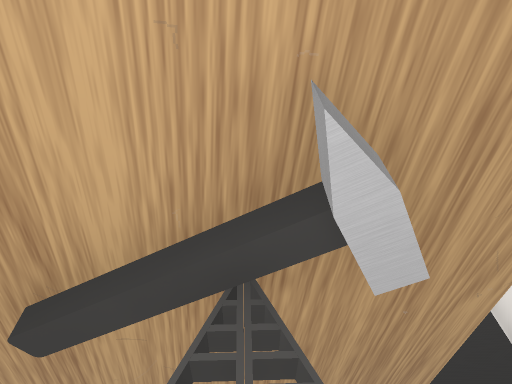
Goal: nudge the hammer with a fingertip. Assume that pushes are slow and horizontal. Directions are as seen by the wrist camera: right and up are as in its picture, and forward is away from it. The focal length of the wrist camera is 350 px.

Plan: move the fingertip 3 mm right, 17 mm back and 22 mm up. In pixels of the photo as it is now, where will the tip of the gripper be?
(249, 237)

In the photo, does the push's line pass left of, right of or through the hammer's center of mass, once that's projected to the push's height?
Left of it

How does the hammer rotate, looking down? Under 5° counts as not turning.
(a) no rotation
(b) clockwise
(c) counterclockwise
b
